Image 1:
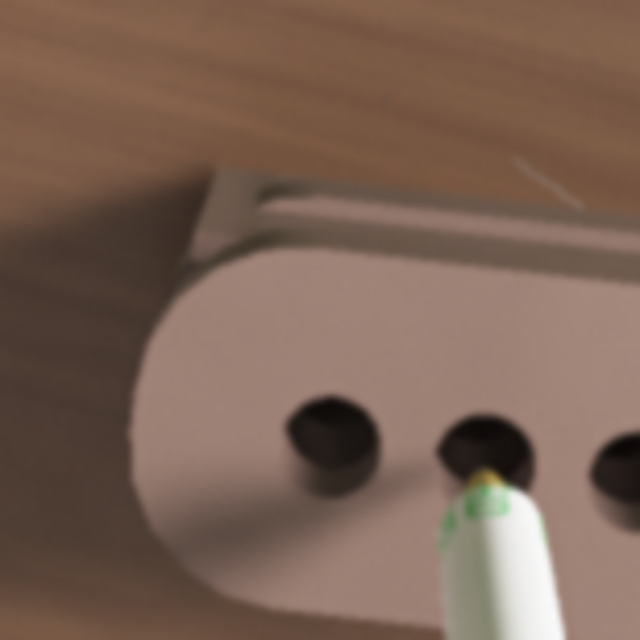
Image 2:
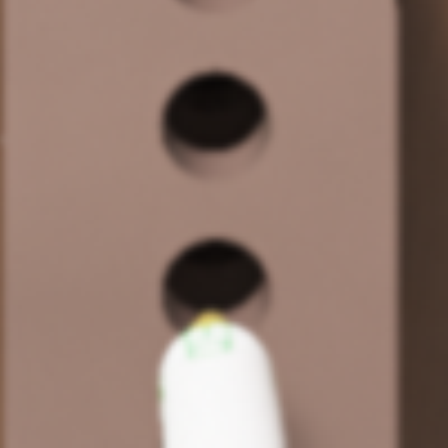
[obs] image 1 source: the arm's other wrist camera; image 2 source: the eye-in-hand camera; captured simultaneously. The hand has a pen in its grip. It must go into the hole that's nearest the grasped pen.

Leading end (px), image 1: (481,471)
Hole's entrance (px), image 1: (484,464)
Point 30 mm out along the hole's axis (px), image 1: (495,593)
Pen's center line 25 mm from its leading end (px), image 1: (496,585)
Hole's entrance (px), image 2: (215,293)
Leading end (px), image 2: (209,315)
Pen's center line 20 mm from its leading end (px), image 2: (220,405)
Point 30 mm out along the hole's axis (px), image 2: (225,439)
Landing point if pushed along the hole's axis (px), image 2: (208,299)
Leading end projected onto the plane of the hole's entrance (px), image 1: (480,457)

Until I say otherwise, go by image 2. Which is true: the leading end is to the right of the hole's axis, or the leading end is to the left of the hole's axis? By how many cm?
Left, 0.07 cm

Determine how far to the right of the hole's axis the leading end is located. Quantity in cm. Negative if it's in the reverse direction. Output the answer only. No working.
-0.07

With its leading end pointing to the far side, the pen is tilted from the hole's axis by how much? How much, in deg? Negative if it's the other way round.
1

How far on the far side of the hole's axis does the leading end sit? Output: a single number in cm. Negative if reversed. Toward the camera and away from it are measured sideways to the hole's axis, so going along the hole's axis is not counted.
0.05
